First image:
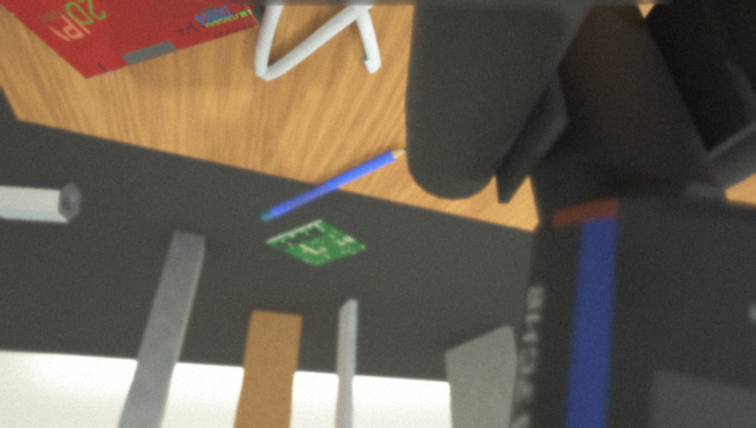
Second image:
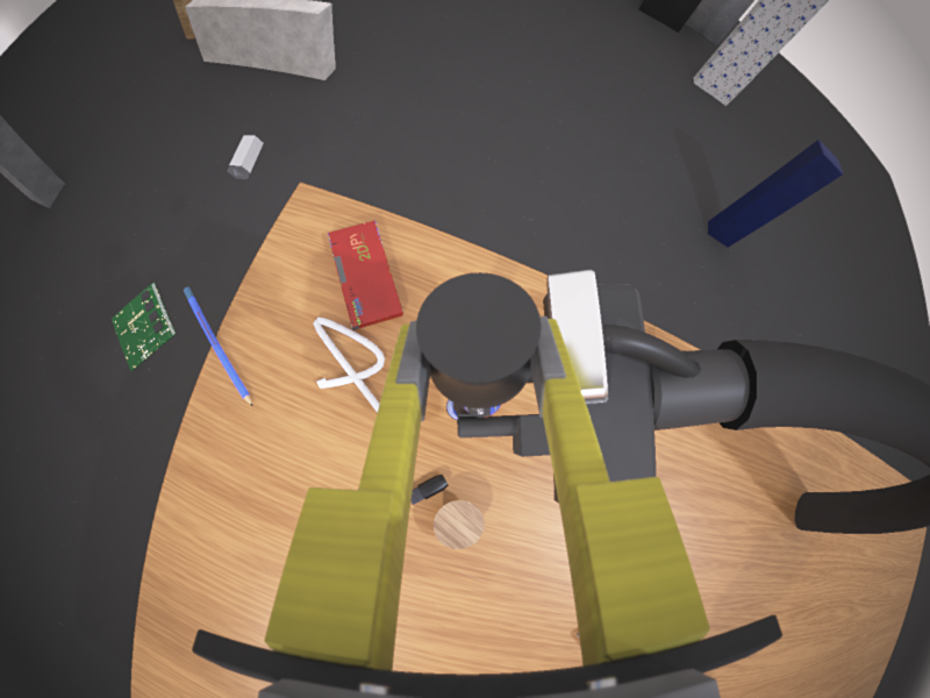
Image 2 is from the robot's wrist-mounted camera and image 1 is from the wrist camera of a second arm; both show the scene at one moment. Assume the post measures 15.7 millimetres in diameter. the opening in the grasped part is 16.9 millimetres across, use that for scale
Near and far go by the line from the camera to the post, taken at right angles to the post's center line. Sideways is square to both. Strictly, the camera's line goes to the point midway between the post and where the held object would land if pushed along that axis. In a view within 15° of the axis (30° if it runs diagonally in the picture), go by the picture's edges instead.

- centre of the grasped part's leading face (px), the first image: [658, 242]
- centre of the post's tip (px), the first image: [627, 225]
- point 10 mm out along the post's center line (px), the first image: [661, 330]
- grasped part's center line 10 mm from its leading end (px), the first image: [655, 360]
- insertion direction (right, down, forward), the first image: [-0.01, -0.88, 0.47]
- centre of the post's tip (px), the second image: [475, 397]
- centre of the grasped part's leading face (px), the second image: [482, 398]
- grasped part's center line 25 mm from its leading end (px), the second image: [481, 380]
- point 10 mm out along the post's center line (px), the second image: [478, 396]
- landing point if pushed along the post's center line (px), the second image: [481, 398]
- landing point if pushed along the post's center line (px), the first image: [648, 212]
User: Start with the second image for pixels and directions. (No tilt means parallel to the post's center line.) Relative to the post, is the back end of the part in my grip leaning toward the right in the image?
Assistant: No
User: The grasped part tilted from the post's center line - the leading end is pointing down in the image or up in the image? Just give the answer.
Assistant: down
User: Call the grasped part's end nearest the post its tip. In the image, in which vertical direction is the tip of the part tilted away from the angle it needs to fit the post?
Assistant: Down
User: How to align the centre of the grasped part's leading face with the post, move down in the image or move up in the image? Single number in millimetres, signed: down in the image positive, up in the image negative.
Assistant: 0
